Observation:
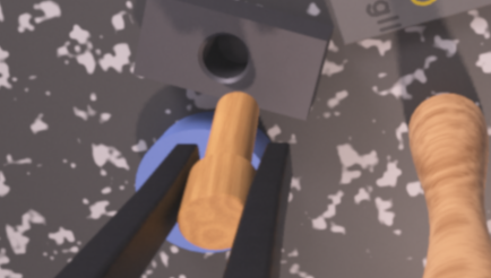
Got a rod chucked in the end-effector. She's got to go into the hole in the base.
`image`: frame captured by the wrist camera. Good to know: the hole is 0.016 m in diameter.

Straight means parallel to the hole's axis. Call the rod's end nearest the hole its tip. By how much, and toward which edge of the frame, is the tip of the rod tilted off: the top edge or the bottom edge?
11° toward the top edge
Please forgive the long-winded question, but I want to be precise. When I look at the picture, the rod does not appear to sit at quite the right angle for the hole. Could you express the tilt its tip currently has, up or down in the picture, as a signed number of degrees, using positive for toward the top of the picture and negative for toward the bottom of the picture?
+11°
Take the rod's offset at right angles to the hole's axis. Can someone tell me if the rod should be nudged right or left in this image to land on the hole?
It should be nudged left.
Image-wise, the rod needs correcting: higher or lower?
Higher
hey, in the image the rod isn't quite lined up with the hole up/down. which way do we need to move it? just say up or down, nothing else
up
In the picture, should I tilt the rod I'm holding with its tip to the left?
No
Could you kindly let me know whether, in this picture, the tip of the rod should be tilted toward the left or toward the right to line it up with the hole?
The tip should be tilted toward the right.
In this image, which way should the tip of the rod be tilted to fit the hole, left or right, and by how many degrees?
Right, 8 degrees
